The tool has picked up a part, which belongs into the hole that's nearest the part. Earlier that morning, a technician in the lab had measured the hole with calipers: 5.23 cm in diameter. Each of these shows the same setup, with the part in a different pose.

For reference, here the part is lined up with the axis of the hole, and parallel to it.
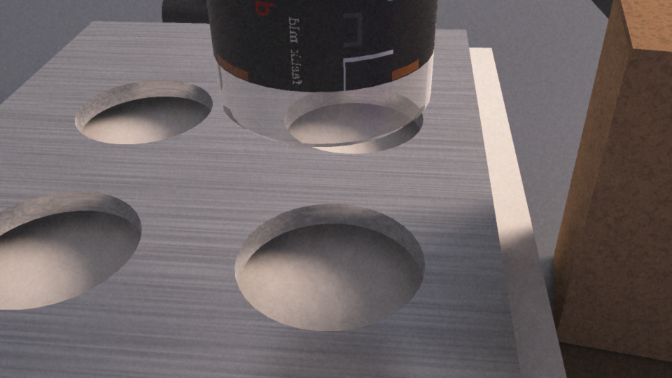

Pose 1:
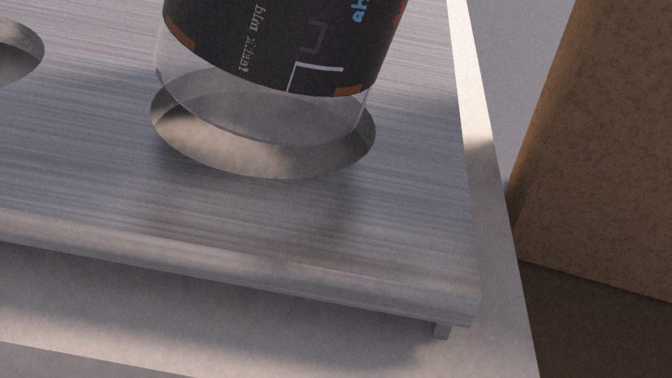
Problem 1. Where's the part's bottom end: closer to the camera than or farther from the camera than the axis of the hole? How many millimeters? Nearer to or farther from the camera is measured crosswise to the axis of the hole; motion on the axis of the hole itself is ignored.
1 mm farther
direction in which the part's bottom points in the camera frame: [-0.32, 0.78, 0.54]

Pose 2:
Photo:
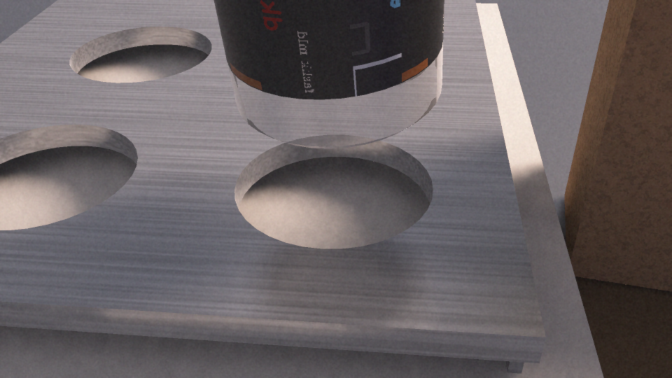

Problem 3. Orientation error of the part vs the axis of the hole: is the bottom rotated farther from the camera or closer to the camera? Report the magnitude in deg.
4.8° farther

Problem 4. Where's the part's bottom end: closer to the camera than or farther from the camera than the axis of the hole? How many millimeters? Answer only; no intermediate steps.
3 mm closer
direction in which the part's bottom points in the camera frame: [0.08, 0.76, 0.64]

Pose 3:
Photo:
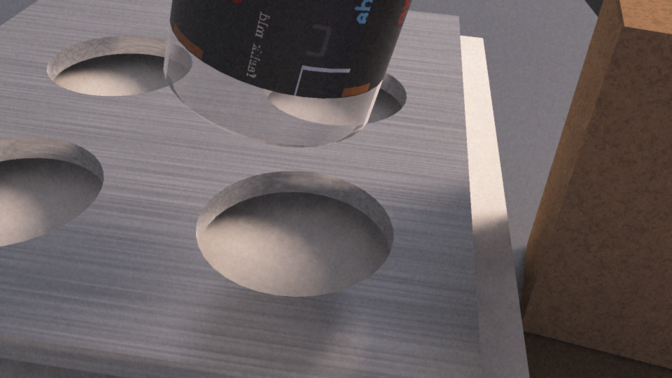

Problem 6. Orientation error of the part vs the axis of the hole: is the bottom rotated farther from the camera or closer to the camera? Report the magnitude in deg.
1.9° farther

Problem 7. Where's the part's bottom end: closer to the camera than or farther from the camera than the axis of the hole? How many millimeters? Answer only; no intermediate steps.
1 mm farther
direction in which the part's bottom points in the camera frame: [-0.27, 0.77, 0.58]

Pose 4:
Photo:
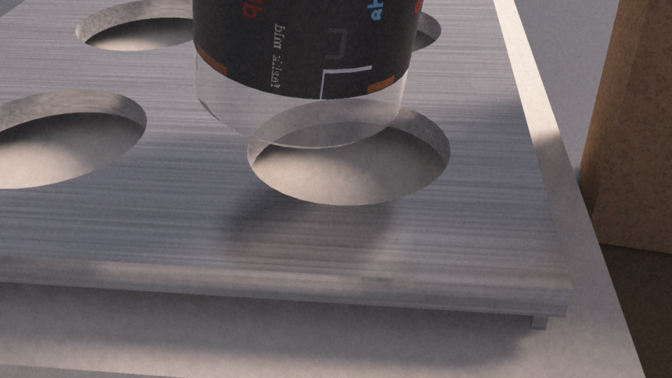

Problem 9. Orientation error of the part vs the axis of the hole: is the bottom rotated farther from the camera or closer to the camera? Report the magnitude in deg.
4.4° farther

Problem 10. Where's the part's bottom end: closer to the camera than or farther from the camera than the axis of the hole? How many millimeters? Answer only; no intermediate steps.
5 mm closer
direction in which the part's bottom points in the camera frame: [-0.12, 0.77, 0.63]

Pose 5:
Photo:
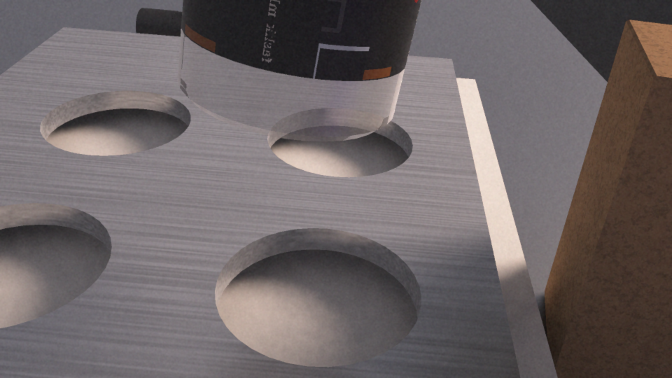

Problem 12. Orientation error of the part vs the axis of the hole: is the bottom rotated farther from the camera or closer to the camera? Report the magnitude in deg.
4.6° closer

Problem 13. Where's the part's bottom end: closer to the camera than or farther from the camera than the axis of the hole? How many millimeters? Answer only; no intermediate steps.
7 mm farther
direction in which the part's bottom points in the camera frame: [-0.18, 0.87, 0.46]

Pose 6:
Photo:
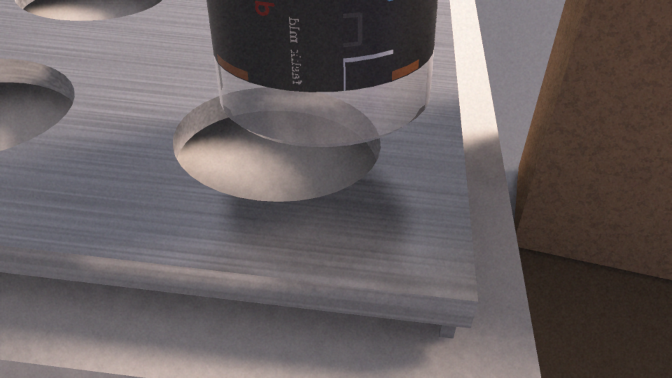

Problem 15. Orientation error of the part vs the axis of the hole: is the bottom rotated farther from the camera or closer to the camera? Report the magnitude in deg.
2.4° closer

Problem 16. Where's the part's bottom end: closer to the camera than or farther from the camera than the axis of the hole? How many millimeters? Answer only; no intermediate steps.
7 mm closer
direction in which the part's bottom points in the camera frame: [0.02, 0.82, 0.58]

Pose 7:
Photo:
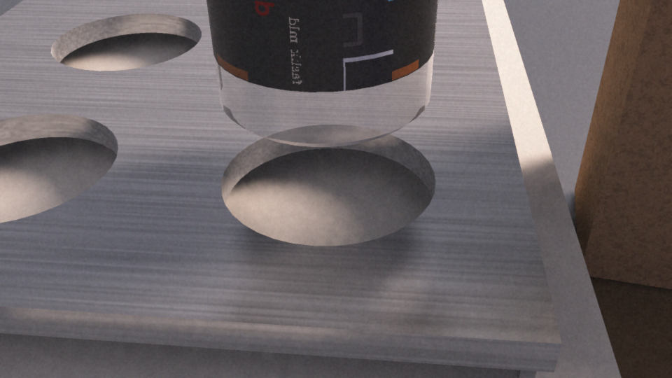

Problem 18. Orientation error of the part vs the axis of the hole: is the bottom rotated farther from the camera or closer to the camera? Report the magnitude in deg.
0.0°

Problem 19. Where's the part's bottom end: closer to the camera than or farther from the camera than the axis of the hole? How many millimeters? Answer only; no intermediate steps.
4 mm farther
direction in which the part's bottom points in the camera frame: [0.02, 0.82, 0.58]
